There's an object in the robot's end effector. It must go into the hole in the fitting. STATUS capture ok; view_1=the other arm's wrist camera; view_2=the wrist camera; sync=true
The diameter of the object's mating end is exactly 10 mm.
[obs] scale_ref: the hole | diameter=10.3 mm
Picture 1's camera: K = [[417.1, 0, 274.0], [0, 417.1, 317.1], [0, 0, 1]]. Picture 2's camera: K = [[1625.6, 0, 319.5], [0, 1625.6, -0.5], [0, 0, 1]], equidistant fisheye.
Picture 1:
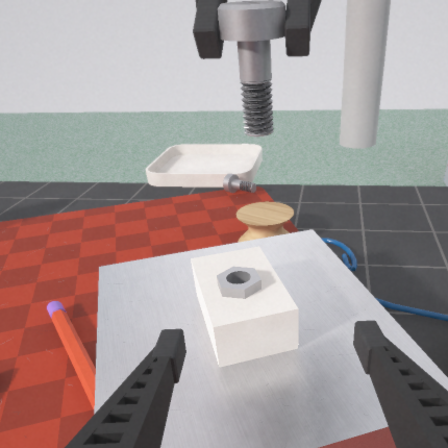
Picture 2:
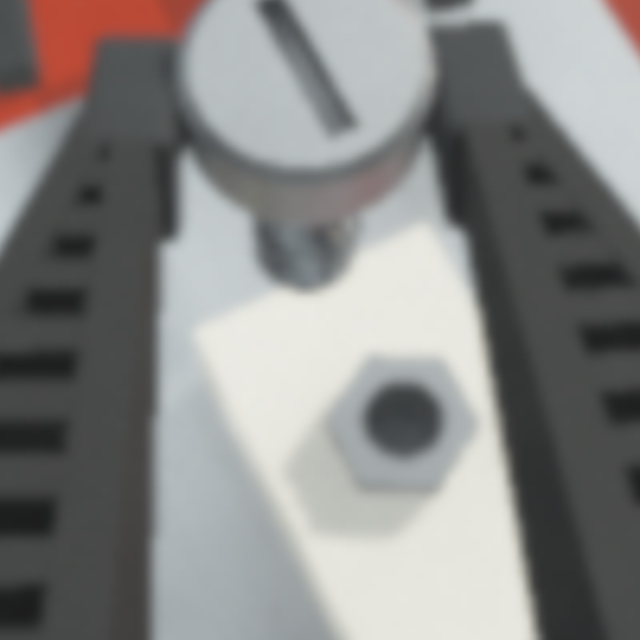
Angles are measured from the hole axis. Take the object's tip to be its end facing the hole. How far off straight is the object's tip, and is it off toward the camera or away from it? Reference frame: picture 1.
2°, away from the camera
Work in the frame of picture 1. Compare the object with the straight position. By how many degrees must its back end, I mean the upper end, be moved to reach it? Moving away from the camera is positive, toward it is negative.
+2°
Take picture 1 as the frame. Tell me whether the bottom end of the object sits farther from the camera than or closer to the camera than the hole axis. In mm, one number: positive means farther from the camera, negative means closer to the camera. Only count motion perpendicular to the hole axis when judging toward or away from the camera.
-4.1
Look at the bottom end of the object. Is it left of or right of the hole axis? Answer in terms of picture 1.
right
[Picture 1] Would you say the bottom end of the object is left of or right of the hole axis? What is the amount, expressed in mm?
11.5 mm right
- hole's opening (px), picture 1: [238, 277]
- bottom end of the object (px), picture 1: [258, 132]
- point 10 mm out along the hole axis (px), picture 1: [236, 256]
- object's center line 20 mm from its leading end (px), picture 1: [254, 61]
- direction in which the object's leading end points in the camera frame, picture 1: [0.04, 0.77, 0.64]
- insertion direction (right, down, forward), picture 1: [0.03, 0.79, 0.61]
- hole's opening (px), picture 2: [403, 419]
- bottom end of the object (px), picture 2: [305, 246]
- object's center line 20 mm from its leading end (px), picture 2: [305, 148]
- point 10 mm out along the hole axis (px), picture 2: [408, 398]
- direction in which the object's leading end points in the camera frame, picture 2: [-0.01, 0.53, 0.85]
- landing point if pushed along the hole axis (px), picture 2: [305, 409]
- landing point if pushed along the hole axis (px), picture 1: [266, 280]
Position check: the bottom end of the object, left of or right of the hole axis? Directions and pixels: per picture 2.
left
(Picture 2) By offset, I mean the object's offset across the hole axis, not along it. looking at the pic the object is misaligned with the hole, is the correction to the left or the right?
to the right
